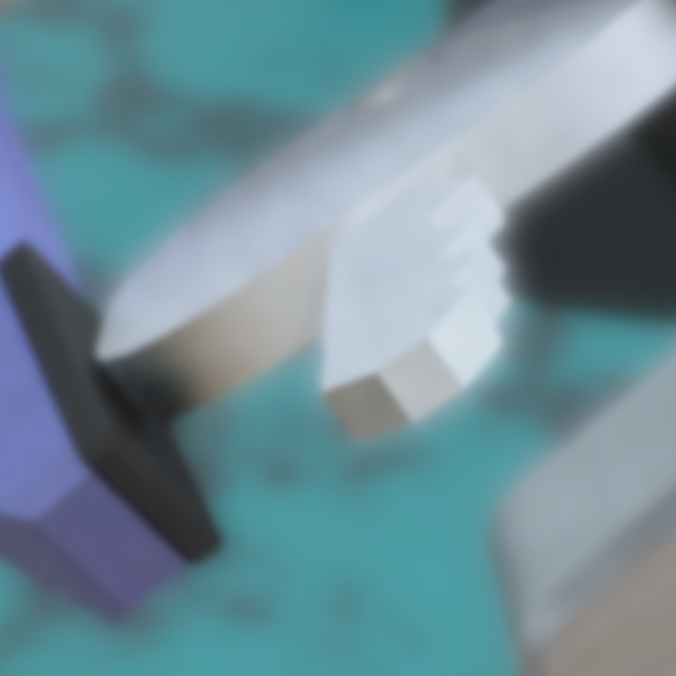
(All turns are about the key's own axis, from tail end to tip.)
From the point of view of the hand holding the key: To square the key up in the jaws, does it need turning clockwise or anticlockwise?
Clockwise
